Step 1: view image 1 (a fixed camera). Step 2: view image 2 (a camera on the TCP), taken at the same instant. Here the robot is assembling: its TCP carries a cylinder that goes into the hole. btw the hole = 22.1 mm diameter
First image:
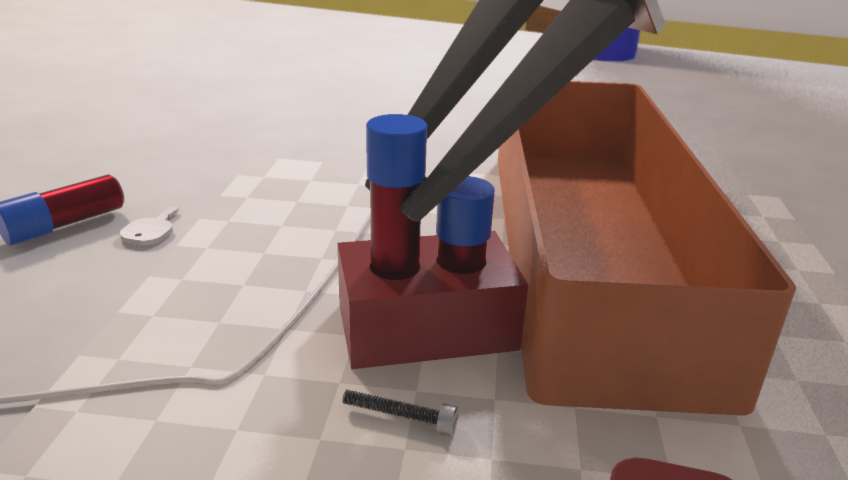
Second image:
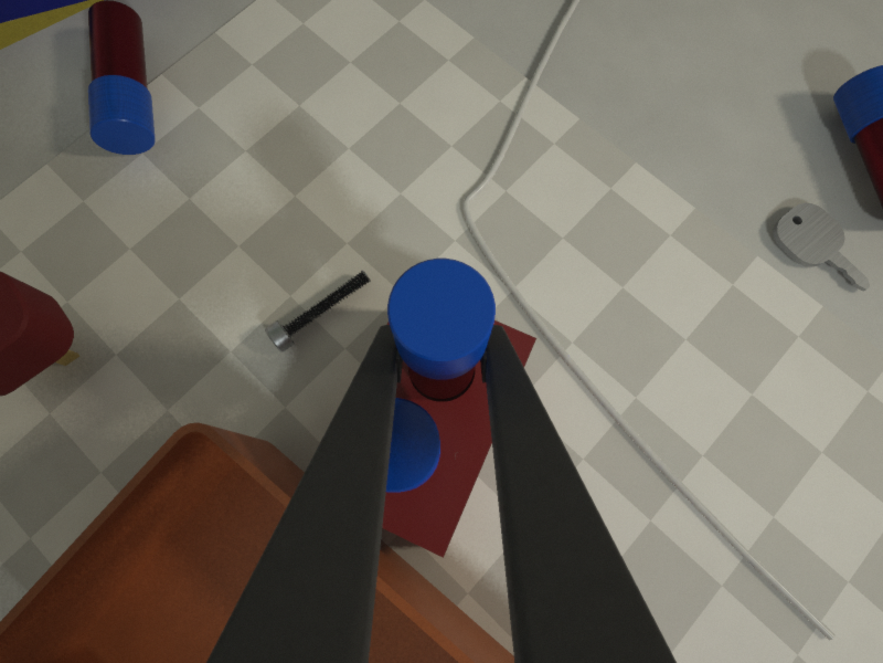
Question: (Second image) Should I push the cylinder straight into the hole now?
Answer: Yes. It's lined up and straight, so guide it straight in.
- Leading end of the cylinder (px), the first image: x=395, y=264
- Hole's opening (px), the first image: x=395, y=266
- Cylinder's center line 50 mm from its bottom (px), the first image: x=396, y=156
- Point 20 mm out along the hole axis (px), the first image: x=395, y=225
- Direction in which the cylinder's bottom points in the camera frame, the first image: [-0.03, 0.87, 0.49]
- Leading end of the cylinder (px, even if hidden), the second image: x=441, y=367
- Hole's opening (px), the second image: x=441, y=368
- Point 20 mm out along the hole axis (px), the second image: x=442, y=354
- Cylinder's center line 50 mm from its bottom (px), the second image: x=441, y=325
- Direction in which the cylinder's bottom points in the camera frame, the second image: [0.00, 0.27, 0.96]
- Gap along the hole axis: 1.2 mm
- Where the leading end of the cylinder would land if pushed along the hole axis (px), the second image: x=441, y=368
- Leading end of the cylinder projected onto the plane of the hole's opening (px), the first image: x=395, y=266
